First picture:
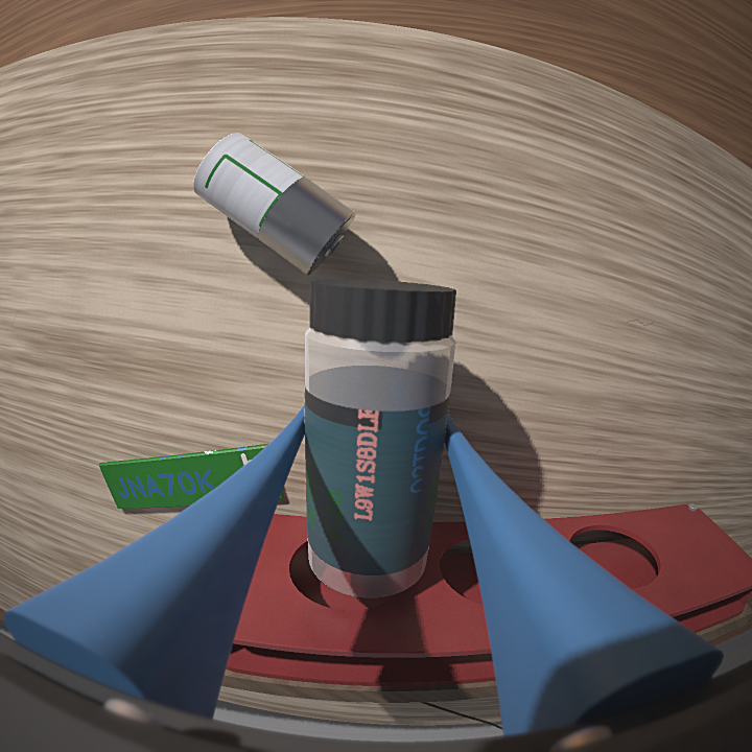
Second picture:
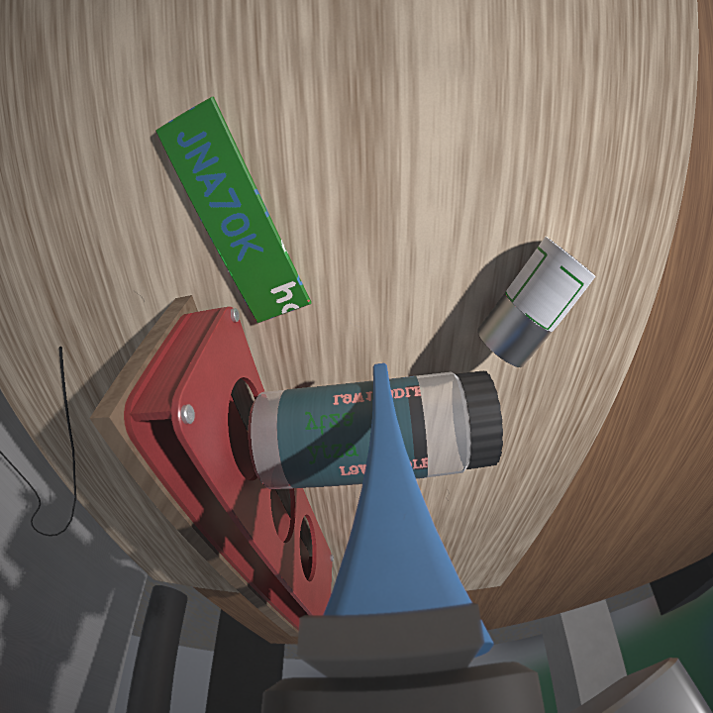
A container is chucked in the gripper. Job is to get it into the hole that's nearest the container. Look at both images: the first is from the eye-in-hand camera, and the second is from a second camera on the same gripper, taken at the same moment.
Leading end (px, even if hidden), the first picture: [367, 559]
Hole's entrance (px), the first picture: [348, 566]
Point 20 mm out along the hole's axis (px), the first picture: [349, 524]
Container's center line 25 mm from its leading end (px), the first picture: [370, 503]
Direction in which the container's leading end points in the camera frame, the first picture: [-0.05, 0.96, 0.28]
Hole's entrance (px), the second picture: [249, 428]
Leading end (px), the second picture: [264, 440]
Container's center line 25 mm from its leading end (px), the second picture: [322, 436]
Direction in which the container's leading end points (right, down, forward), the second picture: [-0.99, 0.11, 0.08]
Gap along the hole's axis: 4.9 mm
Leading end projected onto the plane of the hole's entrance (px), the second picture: [253, 441]
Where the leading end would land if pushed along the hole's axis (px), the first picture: [366, 569]
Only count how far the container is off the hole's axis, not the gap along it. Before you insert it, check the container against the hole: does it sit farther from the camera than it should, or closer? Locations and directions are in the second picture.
Farther
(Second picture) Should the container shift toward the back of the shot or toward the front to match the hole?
Toward the front
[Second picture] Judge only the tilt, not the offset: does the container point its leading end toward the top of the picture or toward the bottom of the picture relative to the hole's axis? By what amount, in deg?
0°
